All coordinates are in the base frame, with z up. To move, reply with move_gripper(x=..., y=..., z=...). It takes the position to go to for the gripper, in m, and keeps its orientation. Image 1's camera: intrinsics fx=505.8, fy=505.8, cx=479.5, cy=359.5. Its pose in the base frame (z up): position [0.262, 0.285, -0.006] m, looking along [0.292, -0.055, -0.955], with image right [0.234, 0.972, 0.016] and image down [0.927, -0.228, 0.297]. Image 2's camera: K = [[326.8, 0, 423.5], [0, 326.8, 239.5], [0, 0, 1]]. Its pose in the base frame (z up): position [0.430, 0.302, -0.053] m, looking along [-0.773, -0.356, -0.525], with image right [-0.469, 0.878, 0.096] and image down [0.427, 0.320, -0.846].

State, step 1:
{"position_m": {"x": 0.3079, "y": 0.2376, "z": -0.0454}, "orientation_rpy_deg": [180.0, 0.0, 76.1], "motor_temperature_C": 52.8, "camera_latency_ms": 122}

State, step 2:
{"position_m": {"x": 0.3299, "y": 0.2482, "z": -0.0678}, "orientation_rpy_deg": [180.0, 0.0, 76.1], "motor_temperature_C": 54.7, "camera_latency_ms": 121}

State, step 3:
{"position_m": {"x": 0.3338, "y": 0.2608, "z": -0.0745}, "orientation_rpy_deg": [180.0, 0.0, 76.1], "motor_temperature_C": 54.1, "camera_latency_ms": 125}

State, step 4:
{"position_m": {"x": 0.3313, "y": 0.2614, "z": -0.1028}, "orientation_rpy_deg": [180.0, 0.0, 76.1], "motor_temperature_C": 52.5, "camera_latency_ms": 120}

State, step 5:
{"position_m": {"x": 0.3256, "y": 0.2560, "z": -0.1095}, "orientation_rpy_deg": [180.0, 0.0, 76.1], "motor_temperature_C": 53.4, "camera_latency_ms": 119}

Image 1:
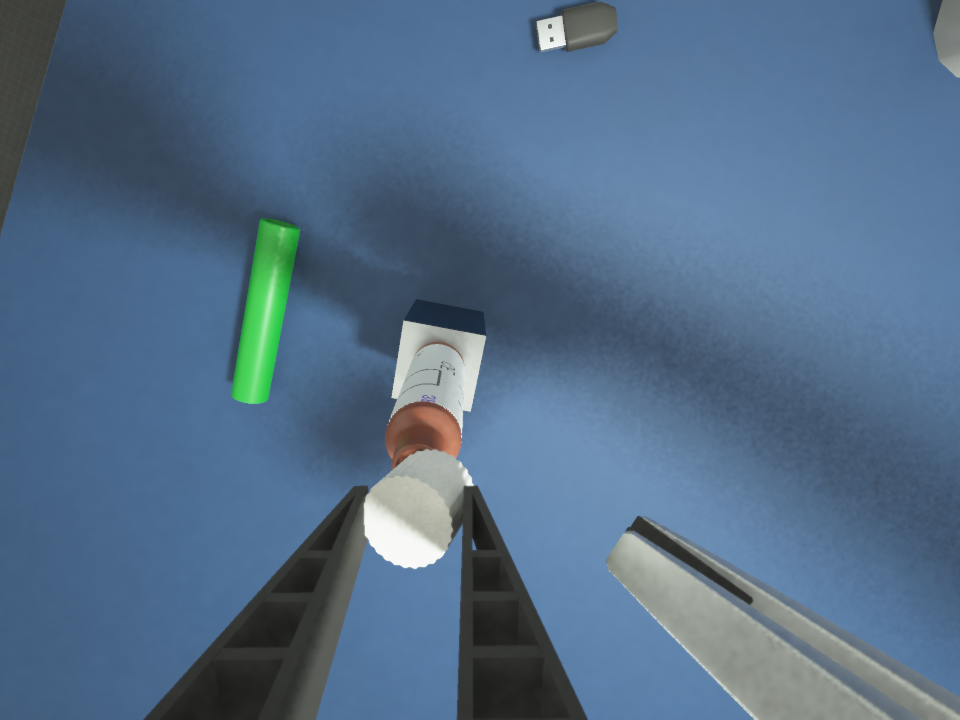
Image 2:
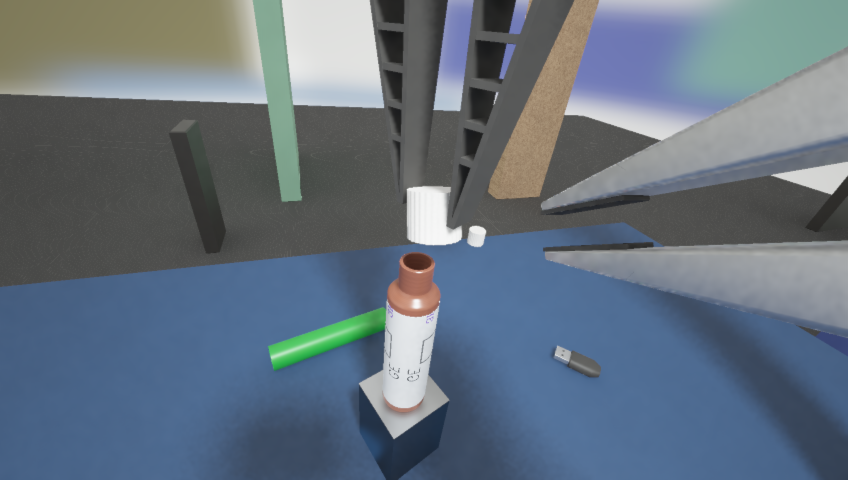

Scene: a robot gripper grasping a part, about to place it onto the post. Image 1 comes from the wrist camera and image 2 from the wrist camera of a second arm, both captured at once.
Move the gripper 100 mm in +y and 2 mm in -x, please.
move_gripper(x=0.3236, y=0.3560, z=-0.1095)
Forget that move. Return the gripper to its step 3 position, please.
move_gripper(x=0.3338, y=0.2608, z=-0.0745)
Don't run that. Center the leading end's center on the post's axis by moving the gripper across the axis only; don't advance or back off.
move_gripper(x=0.3261, y=0.2500, z=-0.1095)
